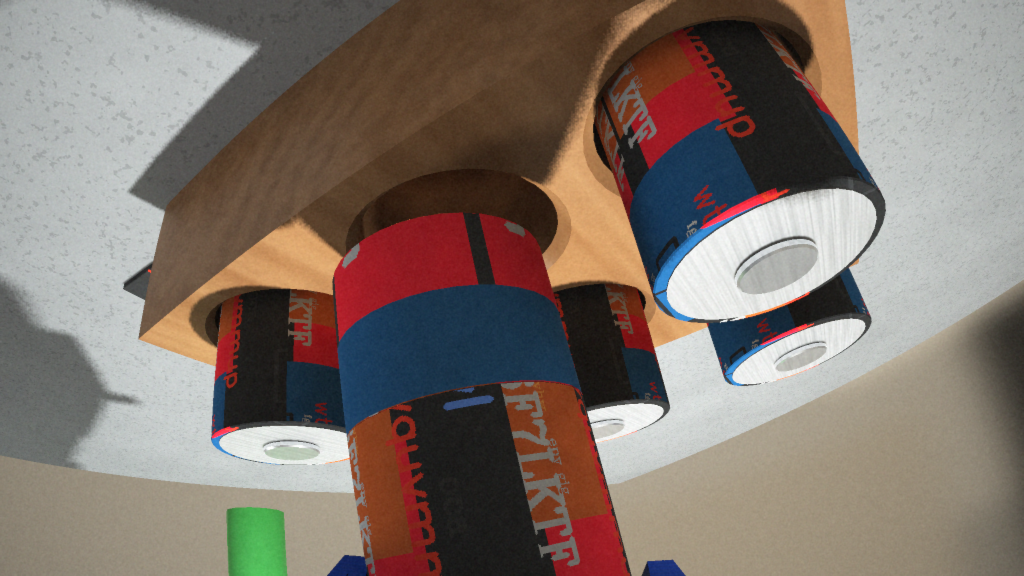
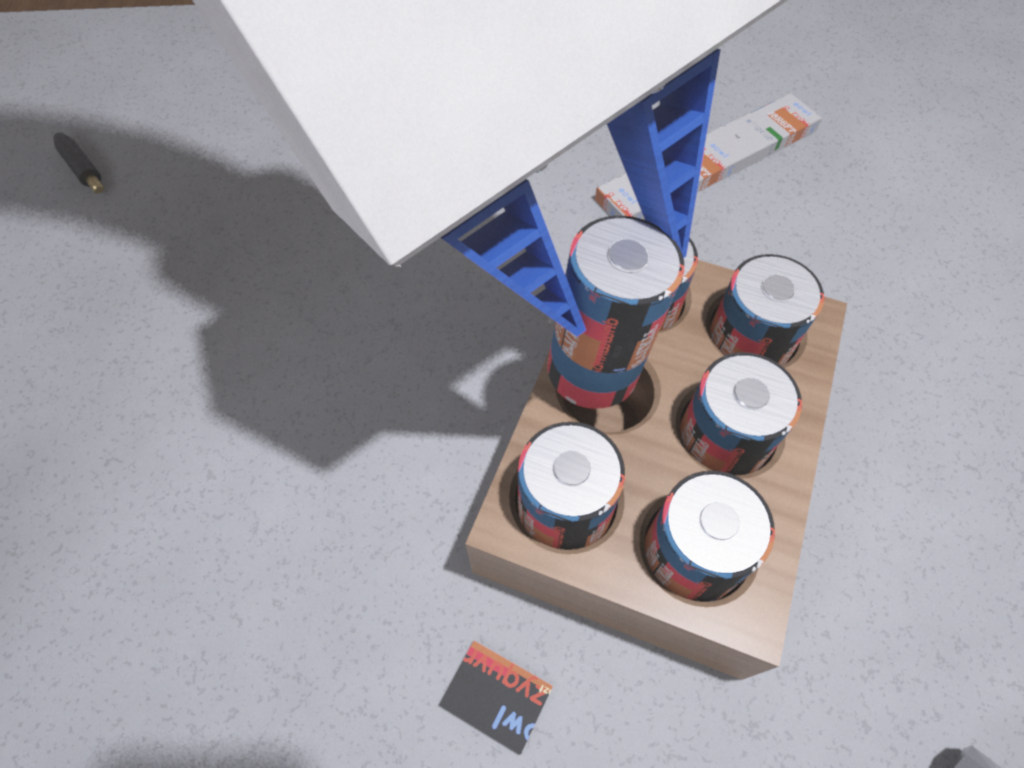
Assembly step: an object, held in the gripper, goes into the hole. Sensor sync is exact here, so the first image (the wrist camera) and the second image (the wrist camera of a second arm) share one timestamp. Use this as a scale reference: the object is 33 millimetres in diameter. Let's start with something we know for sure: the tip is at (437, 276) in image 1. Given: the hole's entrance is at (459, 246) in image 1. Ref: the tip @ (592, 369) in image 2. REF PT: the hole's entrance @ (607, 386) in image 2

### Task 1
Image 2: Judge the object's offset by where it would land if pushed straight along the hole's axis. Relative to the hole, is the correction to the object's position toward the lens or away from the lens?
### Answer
Toward the lens
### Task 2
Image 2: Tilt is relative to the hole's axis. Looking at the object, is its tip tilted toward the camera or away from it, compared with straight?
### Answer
toward
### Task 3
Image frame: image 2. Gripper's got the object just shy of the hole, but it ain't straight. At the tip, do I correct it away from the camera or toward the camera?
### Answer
Away
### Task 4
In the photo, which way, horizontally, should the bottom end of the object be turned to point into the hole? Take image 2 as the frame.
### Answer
Right
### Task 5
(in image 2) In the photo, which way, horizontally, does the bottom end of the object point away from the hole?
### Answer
Left
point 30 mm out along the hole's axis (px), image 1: (481, 412)
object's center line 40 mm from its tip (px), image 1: (489, 536)
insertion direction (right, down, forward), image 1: [-0.15, -0.85, 0.50]
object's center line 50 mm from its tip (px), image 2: (620, 281)
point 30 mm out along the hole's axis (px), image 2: (618, 343)
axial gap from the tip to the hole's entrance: 9.0 mm
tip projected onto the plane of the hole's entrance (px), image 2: (590, 381)
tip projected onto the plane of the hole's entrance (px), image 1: (433, 230)
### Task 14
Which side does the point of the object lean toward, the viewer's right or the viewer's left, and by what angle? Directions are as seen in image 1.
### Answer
The viewer's left, 3.9°
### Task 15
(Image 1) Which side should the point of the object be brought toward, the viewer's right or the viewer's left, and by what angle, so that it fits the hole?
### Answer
The viewer's right, 3.9°
